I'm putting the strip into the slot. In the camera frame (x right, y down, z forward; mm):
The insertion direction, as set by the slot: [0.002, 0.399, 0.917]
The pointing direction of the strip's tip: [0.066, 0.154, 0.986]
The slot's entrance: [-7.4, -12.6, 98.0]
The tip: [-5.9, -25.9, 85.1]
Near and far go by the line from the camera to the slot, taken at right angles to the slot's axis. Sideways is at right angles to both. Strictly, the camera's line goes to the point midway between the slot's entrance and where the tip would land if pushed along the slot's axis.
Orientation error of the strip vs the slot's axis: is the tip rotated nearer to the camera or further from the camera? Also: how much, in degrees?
14° further
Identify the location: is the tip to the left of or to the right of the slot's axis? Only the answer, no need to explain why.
Right
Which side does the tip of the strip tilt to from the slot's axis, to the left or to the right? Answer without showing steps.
Right
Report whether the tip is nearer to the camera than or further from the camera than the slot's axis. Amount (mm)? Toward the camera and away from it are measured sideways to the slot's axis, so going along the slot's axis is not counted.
6.8 mm further
